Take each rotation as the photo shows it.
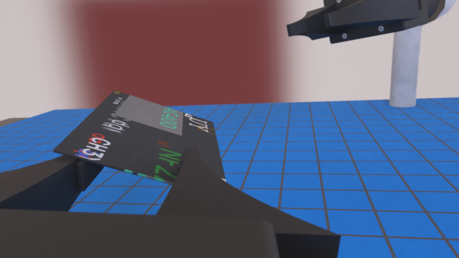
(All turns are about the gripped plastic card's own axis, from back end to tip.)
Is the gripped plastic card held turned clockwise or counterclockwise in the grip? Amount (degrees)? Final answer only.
clockwise, 18 degrees
